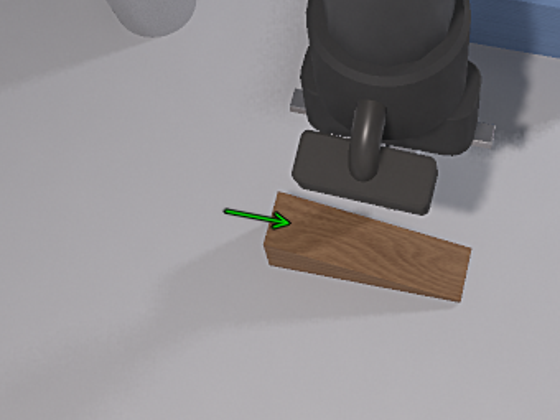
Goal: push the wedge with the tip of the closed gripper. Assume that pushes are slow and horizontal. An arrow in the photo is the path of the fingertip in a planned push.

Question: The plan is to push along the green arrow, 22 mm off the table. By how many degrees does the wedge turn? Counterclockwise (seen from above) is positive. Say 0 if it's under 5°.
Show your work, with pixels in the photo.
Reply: The push goes from (226, 211) to (287, 223).
In the photo, it goes mostly right.
The center of mass is at (343, 245). Projected to the push's height, it's at (342, 237).
The push's line passes through the center of mass.
Pushing right, through the center of mass, slides it with almost no turn.
Answer: 0
